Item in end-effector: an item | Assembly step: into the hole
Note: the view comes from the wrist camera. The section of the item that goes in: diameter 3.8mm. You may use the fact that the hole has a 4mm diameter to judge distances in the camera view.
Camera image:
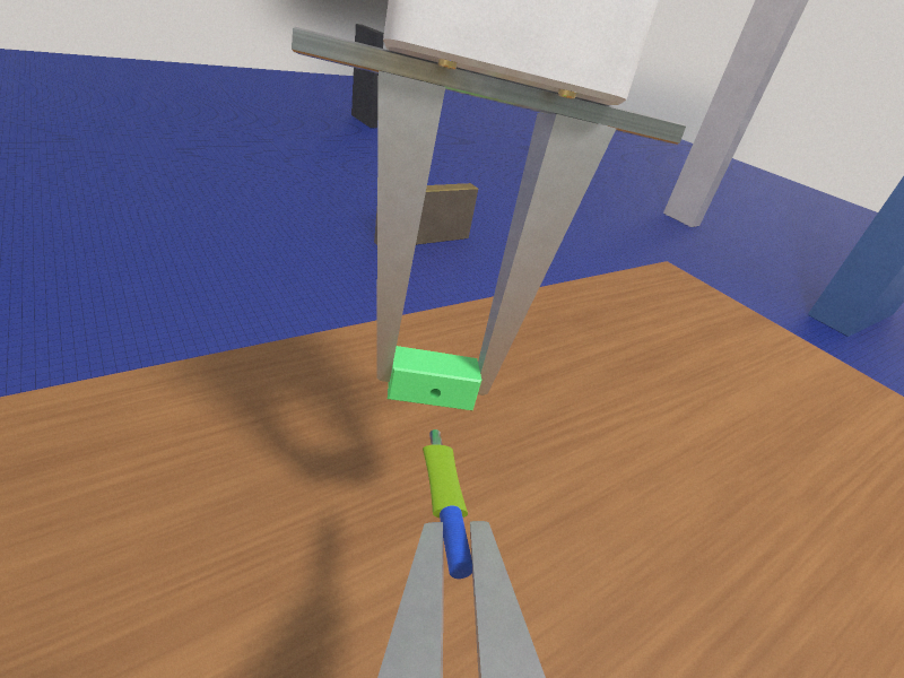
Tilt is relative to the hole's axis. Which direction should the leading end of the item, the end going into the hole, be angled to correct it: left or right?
right

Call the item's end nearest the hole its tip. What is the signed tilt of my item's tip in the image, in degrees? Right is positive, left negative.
-5°

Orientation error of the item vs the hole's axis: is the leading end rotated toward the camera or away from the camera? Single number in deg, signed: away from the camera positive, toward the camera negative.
0

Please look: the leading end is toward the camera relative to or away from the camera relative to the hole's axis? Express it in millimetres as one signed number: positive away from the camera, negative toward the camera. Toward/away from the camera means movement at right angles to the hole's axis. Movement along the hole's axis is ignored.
6

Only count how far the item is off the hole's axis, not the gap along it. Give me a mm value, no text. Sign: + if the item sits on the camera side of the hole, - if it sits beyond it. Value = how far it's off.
-6

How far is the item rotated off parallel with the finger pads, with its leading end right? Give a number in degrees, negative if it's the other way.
-8

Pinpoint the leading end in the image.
(434, 433)

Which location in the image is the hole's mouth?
(435, 393)

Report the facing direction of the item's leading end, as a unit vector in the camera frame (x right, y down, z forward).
[-0.15, -0.47, 0.87]

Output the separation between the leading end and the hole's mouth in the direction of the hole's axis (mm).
15 mm

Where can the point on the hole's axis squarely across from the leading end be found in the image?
(437, 419)

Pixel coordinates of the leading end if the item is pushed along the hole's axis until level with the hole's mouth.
(433, 406)
